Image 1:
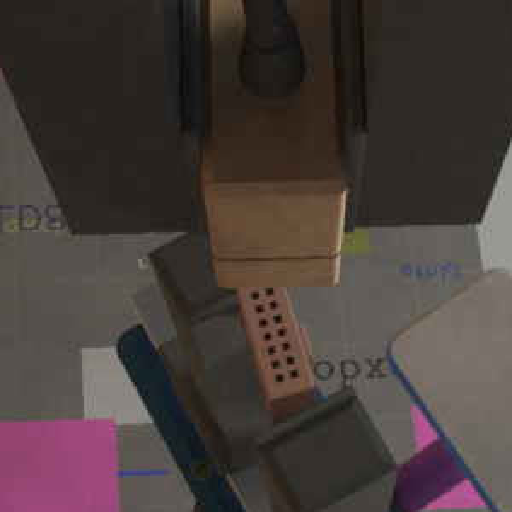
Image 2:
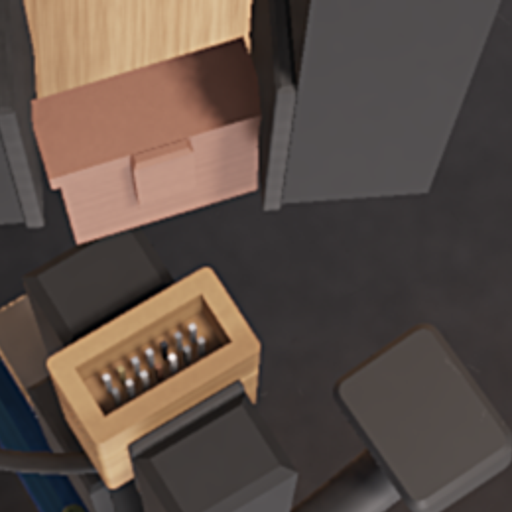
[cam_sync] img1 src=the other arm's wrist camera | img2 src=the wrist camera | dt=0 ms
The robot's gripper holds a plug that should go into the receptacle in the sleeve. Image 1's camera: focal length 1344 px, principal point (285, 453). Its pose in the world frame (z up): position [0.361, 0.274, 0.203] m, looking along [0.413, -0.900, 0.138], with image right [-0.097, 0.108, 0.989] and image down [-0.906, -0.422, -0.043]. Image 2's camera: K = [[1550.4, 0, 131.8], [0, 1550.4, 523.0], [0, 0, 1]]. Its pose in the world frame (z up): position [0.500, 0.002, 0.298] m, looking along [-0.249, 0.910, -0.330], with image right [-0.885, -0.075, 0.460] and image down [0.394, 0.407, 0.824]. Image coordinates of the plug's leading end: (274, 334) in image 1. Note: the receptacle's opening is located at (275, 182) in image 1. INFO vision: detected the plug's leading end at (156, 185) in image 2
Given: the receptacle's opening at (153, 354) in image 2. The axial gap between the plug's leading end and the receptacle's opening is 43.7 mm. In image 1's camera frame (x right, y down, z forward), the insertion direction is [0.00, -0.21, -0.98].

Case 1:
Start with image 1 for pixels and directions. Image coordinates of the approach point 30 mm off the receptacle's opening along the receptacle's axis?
(277, 280)
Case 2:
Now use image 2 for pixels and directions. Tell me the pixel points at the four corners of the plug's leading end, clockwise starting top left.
(58, 180), (235, 126), (256, 190), (77, 245)
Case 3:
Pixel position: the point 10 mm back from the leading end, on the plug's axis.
(151, 140)
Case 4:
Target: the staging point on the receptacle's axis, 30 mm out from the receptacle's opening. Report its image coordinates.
(141, 261)
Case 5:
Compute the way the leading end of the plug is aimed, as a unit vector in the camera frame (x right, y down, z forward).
[0.06, 0.17, 0.98]
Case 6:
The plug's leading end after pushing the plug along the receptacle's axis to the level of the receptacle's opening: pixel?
(170, 339)
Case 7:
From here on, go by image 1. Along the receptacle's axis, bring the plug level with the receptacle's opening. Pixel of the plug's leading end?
(269, 207)
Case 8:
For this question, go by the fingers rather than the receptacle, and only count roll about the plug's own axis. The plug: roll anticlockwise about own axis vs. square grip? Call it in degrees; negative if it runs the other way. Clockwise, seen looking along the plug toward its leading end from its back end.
13
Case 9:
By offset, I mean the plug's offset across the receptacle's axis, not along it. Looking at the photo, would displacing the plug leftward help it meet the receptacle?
No
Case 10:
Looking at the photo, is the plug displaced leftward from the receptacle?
Yes
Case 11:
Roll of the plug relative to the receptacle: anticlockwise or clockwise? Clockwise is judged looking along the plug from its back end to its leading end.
clockwise
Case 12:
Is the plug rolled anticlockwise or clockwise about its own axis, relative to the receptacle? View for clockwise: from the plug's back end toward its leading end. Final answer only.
clockwise
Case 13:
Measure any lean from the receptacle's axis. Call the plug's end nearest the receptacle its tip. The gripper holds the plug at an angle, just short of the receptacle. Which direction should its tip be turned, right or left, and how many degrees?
Right, 2 degrees
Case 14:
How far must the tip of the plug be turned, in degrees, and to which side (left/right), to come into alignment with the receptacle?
2 degrees, right
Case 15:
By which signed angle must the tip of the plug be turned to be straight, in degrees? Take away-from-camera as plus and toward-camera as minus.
+2°
